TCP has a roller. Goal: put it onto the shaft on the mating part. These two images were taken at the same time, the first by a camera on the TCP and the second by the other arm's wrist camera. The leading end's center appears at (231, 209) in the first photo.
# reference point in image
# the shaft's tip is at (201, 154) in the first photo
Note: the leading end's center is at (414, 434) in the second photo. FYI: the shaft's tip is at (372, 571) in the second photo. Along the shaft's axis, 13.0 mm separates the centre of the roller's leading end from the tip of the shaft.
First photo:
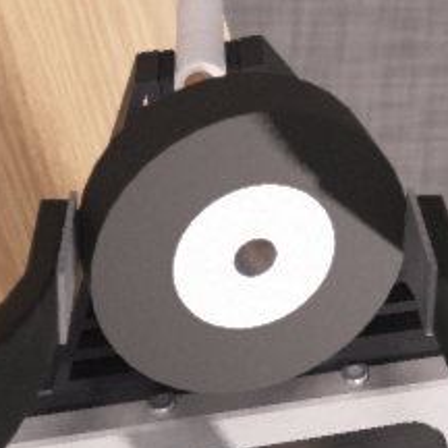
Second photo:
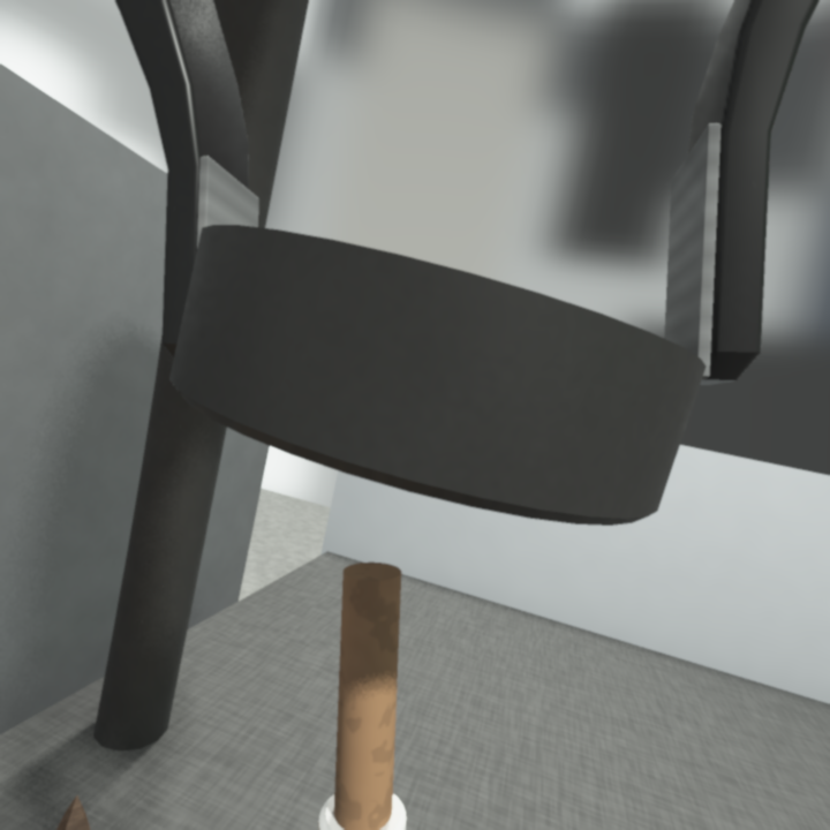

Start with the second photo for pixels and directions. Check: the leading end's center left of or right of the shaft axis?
Right

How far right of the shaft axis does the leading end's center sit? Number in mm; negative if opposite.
+3.4

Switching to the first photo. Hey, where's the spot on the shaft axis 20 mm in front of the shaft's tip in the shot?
(202, 228)

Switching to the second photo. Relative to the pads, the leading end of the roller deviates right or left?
Left

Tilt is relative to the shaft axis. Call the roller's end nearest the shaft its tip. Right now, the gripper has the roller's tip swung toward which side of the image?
Left

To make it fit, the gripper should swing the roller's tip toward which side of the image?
Right

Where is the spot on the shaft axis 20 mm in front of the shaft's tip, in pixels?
(380, 356)

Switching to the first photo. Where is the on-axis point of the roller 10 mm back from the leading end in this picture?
(252, 252)

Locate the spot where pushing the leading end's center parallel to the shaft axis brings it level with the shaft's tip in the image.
(228, 162)

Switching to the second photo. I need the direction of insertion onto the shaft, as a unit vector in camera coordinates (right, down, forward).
[-0.04, 1.00, 0.01]

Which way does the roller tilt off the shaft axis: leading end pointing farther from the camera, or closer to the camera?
Farther

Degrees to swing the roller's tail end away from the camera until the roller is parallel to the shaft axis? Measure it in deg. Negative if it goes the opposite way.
+6

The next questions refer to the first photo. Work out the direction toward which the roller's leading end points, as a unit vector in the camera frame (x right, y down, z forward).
[-0.32, -0.38, 0.87]

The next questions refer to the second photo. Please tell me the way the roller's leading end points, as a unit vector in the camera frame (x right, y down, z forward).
[-0.26, 0.96, 0.11]

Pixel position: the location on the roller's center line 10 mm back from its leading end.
(444, 325)

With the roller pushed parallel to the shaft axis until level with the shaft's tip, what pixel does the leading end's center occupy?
(408, 579)

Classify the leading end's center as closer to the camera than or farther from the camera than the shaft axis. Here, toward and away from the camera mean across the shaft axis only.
Closer

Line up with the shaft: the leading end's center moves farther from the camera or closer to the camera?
Farther

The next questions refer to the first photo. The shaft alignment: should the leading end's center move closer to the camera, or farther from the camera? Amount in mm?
Closer, 1.4 mm
